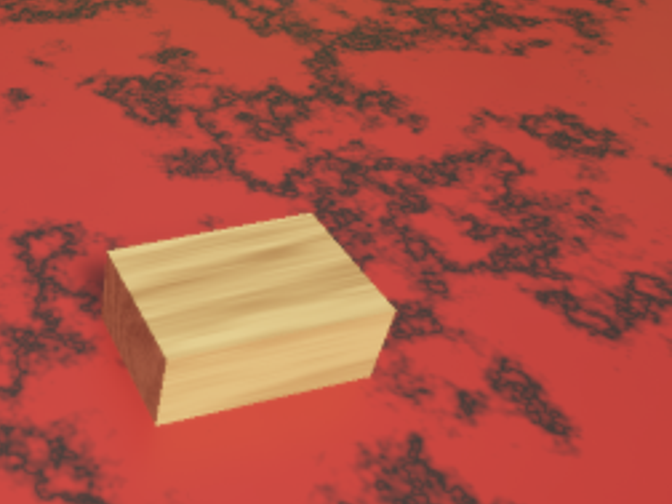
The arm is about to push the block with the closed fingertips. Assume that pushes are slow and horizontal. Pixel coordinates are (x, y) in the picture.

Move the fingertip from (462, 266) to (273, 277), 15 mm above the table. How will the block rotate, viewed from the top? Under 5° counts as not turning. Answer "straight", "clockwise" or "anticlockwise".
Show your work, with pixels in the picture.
In the picture, it goes mostly left.
The center of mass is at (237, 313). Projected to the push's height, it's at (238, 309).
The push's line passes above the center of mass.
Pushing left, above the center of mass, turns it counterclockwise.
Answer: anticlockwise
